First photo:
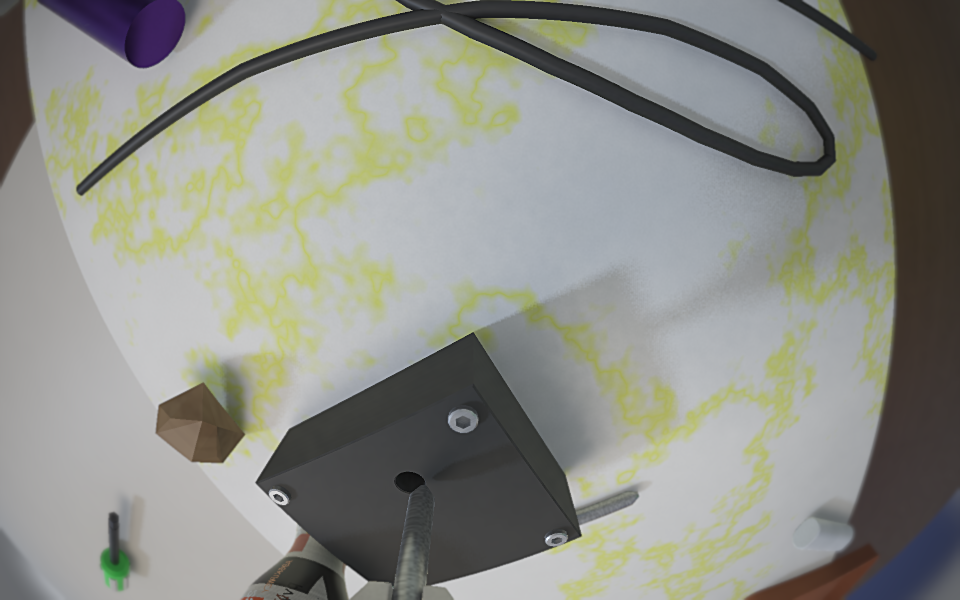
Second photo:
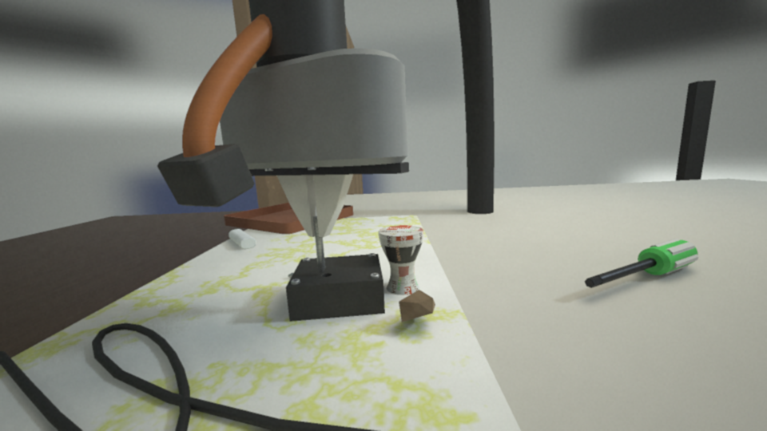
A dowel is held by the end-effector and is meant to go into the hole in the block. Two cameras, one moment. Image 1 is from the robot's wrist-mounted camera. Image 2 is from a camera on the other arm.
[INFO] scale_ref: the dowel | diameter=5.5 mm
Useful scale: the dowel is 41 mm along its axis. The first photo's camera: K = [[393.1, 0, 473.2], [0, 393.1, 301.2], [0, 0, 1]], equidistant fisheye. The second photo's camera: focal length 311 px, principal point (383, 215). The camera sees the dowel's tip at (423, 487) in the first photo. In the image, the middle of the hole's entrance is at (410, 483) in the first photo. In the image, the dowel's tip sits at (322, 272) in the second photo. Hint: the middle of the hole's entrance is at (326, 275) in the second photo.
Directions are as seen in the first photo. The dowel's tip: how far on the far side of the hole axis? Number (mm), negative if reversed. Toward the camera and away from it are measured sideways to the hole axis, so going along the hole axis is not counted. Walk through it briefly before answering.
The first photo: tip at (423, 487), hole at (410, 483)
The second photo: tip at (322, 272), hole at (326, 275)
Let g be the gap along the axis, d the offset away from the first photo's camera, and s the offset to the right in the first photo
s ≈ 3.1 mm
In the first photo it looks 0.5 mm out along the axis: 0.72 g + 0.7 d - 0.02 s = 0.5
In the second photo it looks -3.0 mm across the axis (right is positive): 0.76 d - 0.66 s = -3.0
Solving: g = 2.0 mm, d = -1.3 mm
Answer: -1.3
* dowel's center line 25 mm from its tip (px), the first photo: (410, 583)
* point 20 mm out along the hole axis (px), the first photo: (397, 554)
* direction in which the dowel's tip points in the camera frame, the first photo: [0.00, -0.32, 0.95]
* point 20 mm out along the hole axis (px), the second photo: (324, 248)
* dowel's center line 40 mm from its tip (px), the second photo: (317, 217)
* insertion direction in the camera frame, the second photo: [0.05, 0.98, 0.20]
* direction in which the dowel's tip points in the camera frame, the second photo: [0.05, 0.98, 0.20]
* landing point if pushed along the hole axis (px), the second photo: (322, 274)
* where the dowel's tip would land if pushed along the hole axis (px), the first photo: (424, 481)
